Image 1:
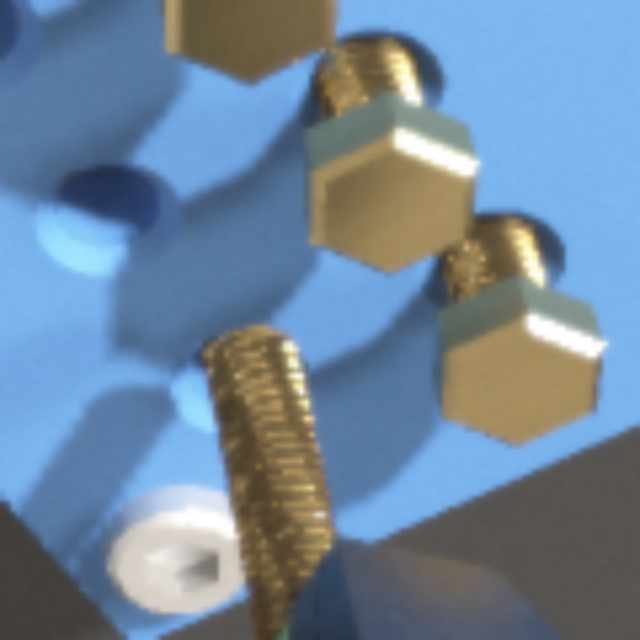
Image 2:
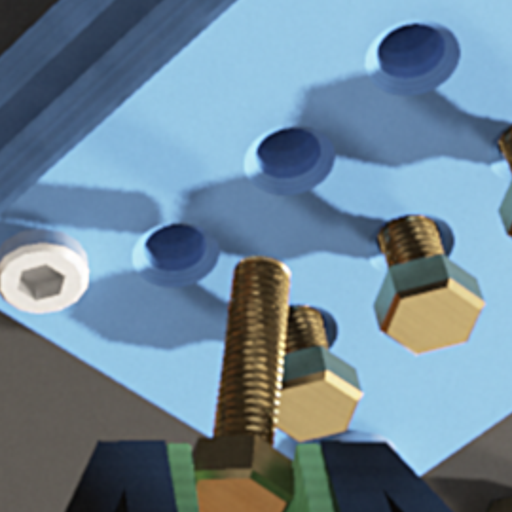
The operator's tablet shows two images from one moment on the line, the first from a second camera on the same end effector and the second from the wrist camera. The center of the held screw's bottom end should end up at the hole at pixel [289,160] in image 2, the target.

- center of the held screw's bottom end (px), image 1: x=247, y=350
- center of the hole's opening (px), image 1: x=108, y=219
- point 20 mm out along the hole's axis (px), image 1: x=148, y=573
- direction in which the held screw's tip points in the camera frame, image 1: [-0.09, -0.77, 0.63]
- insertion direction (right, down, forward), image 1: [0.00, -0.60, 0.80]
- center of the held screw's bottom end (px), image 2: x=262, y=272
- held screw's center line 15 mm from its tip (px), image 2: x=240, y=458
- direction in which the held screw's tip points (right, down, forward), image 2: [0.20, -0.70, 0.68]
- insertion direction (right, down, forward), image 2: [0.00, -0.60, 0.80]
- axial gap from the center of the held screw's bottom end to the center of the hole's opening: 4 mm
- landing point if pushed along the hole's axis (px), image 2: x=253, y=232
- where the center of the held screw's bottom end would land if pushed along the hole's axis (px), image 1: x=237, y=284

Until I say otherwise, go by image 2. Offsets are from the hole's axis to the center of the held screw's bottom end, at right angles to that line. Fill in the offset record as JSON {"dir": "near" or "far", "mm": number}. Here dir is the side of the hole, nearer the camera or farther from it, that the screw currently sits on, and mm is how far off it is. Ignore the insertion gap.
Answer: {"dir": "far", "mm": 6}

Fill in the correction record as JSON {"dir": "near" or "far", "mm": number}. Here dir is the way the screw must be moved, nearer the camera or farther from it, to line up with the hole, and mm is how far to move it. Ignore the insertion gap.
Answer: {"dir": "near", "mm": 6}

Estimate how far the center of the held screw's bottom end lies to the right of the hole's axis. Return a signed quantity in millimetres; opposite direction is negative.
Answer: -3

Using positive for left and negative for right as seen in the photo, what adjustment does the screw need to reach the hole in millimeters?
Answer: -3 mm

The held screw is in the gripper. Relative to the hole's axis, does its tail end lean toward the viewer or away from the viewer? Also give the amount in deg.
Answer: away, 6°
